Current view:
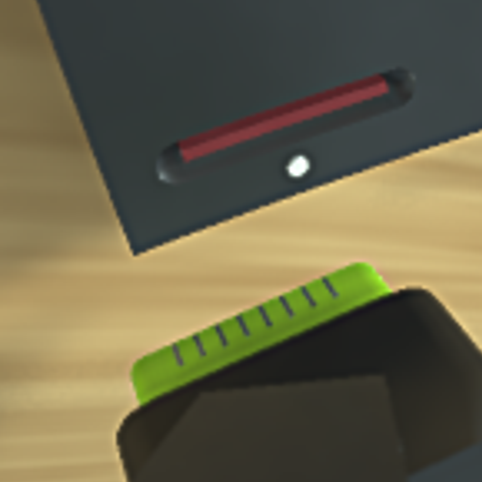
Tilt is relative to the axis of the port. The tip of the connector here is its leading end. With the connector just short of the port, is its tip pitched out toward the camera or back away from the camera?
Back away from the camera
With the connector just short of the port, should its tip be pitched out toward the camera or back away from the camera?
Out toward the camera
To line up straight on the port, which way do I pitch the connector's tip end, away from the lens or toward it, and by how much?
Toward the lens, 10.8°
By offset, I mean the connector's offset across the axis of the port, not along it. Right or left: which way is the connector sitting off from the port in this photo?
left
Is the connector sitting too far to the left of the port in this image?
Yes
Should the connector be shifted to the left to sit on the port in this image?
No
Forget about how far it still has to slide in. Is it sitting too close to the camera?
No
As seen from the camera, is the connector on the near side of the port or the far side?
far
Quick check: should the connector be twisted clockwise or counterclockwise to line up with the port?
clockwise
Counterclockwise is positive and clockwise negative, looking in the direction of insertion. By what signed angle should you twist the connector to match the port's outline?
-3.3°
